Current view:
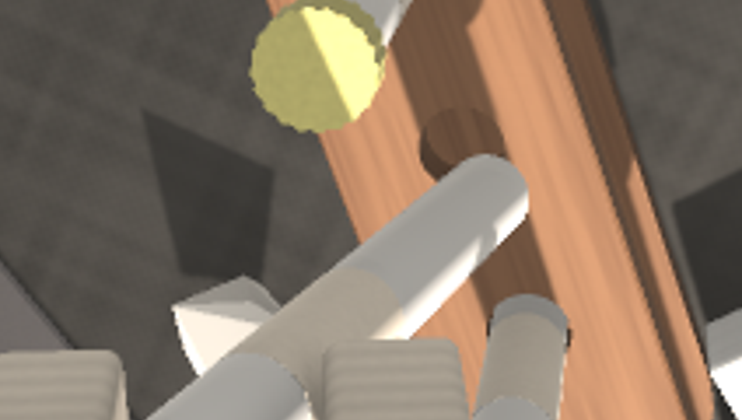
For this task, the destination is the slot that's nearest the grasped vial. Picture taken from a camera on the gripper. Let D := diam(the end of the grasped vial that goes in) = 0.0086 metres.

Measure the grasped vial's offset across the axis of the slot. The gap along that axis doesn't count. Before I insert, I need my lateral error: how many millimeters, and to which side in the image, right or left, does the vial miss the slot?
4 mm, right
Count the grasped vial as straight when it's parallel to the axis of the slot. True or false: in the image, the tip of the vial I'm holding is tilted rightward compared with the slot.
True
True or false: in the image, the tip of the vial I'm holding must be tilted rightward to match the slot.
False
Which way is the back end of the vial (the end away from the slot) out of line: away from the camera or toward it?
Toward it
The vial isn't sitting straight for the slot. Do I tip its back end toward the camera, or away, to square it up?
Away
